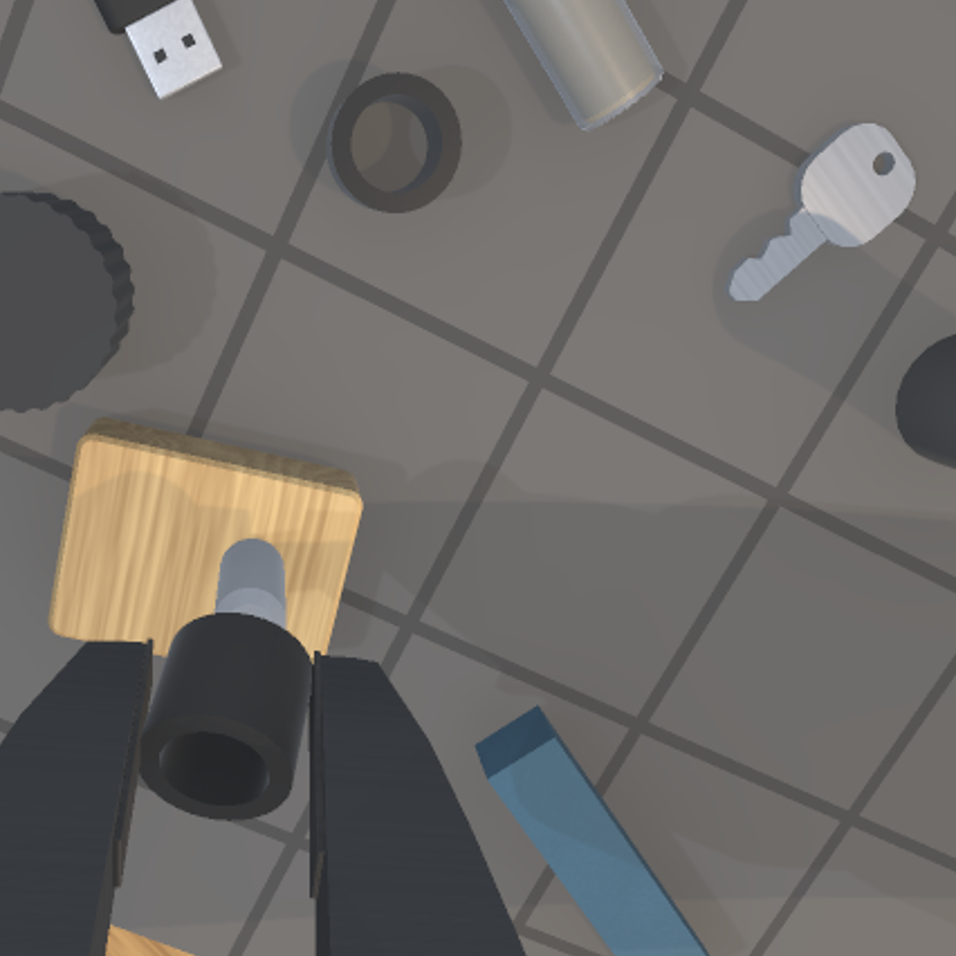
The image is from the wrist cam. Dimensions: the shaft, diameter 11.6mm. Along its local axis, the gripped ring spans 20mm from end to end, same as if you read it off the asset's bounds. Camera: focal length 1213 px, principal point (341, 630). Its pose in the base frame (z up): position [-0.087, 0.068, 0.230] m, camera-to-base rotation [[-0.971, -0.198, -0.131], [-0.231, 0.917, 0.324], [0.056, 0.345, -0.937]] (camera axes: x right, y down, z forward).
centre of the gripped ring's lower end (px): (241, 665)
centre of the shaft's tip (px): (249, 626)
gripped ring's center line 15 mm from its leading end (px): (221, 743)
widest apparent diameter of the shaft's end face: 48 px
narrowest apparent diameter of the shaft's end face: 45 px
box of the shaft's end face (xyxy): [225, 604, 273, 649]
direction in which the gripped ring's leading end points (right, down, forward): [0.12, -0.67, 0.73]
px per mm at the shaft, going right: 6.4
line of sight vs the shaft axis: 20 degrees
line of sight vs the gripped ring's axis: 46 degrees
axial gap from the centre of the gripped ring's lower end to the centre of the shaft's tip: 17.2 mm
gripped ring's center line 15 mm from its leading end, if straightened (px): (239, 708)
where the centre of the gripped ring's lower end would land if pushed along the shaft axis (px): (243, 625)
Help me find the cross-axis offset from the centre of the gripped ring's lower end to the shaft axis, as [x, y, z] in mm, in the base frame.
[-1.0, 0.1, 0.0]
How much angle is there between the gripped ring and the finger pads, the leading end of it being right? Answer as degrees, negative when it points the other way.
8
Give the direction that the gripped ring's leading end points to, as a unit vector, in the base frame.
[-0.08, -0.41, -0.91]
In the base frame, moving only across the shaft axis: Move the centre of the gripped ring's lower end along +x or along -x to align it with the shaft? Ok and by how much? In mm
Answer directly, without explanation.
-x, 1.0 mm
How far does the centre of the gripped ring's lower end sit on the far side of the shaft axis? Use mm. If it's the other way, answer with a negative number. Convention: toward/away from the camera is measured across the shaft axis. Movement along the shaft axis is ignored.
-0.2
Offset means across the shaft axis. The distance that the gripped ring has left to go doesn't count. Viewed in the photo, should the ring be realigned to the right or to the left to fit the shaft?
Right
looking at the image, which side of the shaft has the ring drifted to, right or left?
left
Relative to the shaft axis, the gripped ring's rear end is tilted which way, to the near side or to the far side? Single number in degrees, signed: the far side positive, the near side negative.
23
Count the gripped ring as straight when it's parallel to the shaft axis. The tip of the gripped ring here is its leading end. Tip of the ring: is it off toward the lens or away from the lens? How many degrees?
Toward the lens, 23°
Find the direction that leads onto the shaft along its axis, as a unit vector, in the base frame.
[0.00, 0.00, -1.00]
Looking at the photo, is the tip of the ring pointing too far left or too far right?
It's pointing too far right.
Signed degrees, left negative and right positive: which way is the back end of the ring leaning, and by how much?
-8°
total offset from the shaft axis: 1.0 mm
